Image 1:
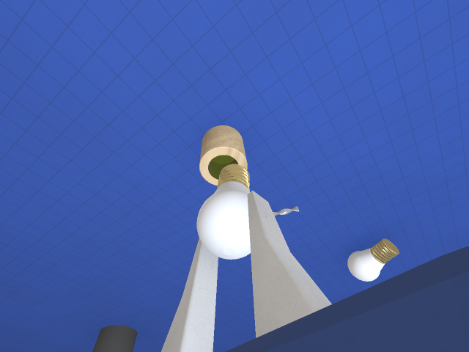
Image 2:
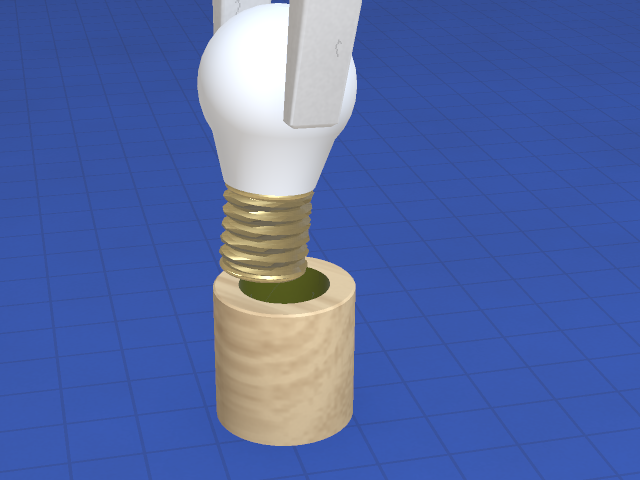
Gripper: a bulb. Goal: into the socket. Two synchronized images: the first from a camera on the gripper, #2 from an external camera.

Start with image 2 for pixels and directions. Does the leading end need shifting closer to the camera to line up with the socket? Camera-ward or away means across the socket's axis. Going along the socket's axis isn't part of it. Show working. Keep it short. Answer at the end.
Image 2: leading end at x=262, y=268, socket at x=284, y=283
Image 1: leading end at x=234, y=176, socket at x=223, y=168
Let g be the gap along the axis, d the offset away from image 2's camera, and s the offset to the right in image 2
s ≈ -4.1 mm
In image 2 it looks 2.9 mm out along the axis: 0.9 g + 0.43 d = 2.9
In image 1 it looks 5.9 mm across the axis (right is positive): -0.91 d - 0.41 s = 5.9
Solving: g = 5.4 mm, d = -4.6 mm
=> no
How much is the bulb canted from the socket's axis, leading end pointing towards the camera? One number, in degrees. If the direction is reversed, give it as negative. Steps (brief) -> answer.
Leading end at x=262, y=268
30 mm back along its center line: x=275, y=113
If it were straight, that would be at x=260, y=115
The difference has a component of 3.7 px farther from the camera
At about 1.69 px/mm, that's 3.7 / 1.69 = 2.2 mm
Its tail end leans asin(2.2 / 30) = 4° that way, so its leading end points closer to the camera
=> 4
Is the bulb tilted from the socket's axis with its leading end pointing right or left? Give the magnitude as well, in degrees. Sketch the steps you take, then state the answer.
Leading end at x=262, y=268
30 mm back along its center line: x=275, y=113
If it were straight, that would be at x=260, y=115
The difference has a component of 14.4 px right
At about 5.57 px/mm, that's 14.4 / 5.57 = 2.6 mm
Its tail end leans asin(2.6 / 30) = 5° that way, so its leading end points left
=> 5° left
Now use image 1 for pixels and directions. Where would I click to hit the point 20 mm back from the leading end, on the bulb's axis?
x=232, y=199
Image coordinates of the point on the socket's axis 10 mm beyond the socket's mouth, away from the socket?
x=223, y=178
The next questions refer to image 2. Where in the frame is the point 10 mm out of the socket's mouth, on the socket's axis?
x=284, y=236
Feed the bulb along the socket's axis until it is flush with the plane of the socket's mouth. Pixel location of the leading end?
x=262, y=294
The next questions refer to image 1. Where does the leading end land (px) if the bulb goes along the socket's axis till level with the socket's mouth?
x=233, y=170
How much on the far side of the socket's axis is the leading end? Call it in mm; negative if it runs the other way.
2.1
